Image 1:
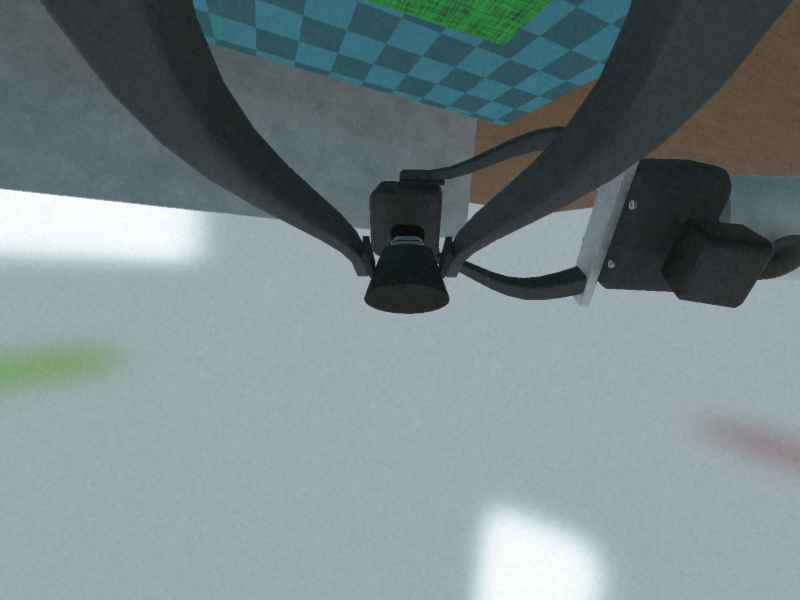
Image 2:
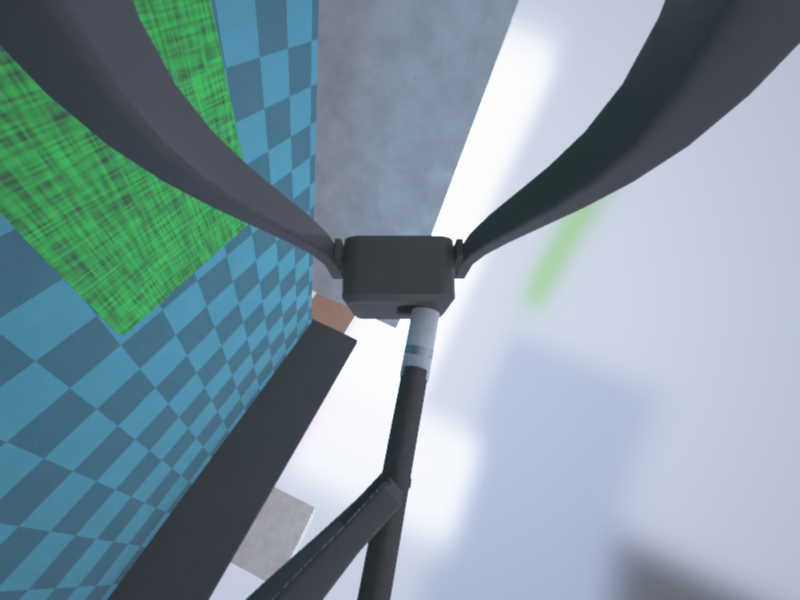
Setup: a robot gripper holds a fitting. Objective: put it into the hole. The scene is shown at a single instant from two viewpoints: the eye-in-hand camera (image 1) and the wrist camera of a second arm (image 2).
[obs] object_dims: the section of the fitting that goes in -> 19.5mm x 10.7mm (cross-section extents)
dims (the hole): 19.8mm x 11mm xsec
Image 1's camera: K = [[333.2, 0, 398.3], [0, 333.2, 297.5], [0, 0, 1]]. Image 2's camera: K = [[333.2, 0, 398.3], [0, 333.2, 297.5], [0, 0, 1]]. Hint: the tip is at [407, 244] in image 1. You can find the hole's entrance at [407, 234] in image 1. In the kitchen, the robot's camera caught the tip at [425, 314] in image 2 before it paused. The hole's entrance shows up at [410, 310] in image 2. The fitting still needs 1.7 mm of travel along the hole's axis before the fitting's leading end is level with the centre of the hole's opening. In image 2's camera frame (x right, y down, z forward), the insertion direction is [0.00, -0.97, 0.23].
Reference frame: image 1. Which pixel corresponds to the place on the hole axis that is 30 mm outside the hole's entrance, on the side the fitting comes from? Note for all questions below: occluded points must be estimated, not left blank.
[401, 254]

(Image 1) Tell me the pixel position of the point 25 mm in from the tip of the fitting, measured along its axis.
[407, 253]

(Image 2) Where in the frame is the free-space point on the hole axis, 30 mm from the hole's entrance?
[411, 388]

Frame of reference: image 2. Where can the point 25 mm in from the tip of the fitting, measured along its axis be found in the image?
[413, 378]

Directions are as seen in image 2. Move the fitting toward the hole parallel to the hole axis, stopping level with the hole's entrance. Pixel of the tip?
[425, 310]

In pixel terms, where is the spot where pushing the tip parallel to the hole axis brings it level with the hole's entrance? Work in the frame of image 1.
[407, 243]

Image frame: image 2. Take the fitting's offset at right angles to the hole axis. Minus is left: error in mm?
5.8 mm

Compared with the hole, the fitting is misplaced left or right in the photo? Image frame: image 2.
Right

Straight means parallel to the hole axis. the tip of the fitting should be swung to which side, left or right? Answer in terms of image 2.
left

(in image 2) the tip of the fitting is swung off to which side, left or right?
right

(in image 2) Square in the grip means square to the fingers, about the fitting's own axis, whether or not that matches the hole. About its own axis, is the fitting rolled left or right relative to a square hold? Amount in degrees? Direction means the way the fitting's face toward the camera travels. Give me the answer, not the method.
0.0 degrees

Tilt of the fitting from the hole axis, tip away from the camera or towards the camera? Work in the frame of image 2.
away

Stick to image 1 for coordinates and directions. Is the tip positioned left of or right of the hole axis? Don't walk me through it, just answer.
right

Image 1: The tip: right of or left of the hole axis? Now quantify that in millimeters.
1.6 mm right
